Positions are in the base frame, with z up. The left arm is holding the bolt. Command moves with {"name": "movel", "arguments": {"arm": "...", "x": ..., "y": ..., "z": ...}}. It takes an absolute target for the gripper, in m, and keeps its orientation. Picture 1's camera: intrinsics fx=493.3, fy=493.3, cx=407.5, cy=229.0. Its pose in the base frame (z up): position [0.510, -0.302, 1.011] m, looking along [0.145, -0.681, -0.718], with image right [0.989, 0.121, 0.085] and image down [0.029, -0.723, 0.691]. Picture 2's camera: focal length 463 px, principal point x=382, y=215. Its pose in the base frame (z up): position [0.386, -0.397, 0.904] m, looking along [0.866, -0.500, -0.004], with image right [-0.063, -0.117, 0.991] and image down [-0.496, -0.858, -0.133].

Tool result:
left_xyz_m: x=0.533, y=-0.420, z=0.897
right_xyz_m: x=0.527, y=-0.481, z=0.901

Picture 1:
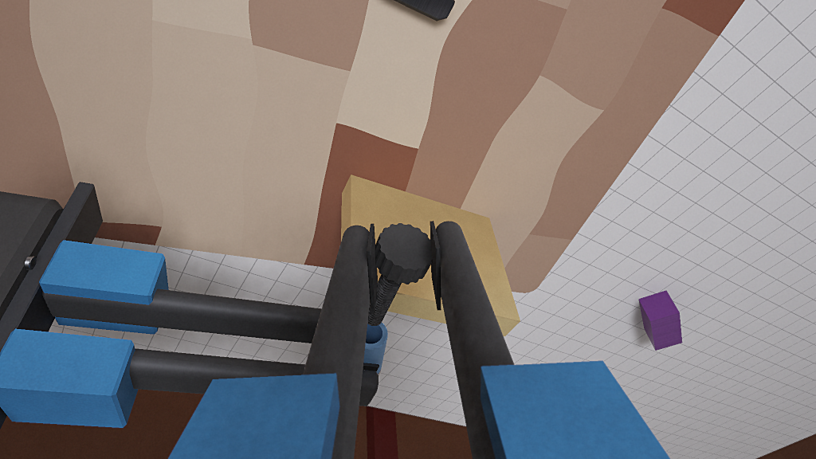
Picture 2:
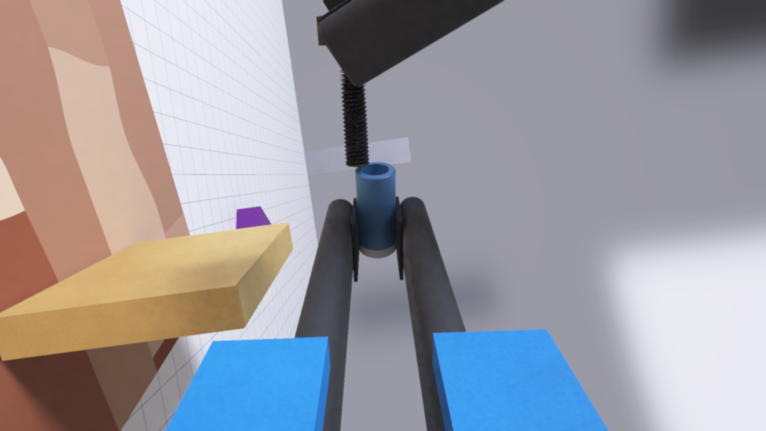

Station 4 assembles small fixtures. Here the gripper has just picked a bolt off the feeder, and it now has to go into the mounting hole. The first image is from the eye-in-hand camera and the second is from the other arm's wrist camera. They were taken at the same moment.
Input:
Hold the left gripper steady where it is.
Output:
{"name": "movel", "arguments": {"arm": "left", "x": 0.533, "y": -0.420, "z": 0.897}}
